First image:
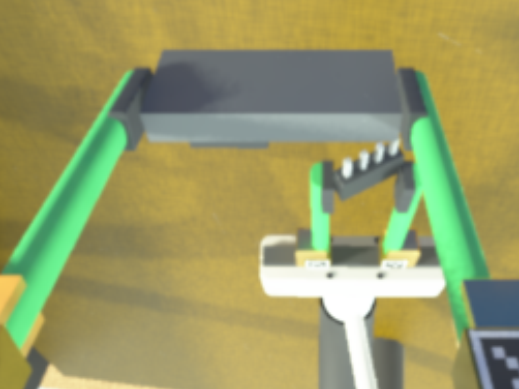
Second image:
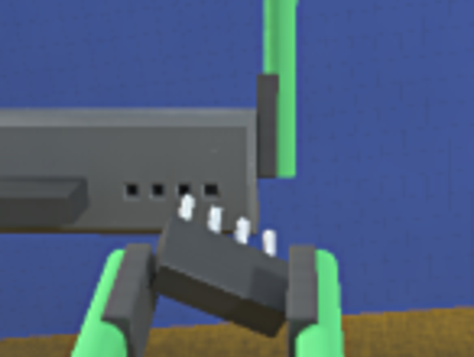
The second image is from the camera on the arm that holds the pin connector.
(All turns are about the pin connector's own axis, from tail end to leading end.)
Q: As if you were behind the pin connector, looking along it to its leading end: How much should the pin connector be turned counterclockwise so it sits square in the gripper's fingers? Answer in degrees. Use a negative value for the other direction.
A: 27
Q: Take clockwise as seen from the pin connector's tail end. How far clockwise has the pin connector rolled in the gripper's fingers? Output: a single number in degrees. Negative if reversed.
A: 27
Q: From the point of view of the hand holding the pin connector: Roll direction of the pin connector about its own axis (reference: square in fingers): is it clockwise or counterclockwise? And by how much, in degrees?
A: clockwise, 27 degrees
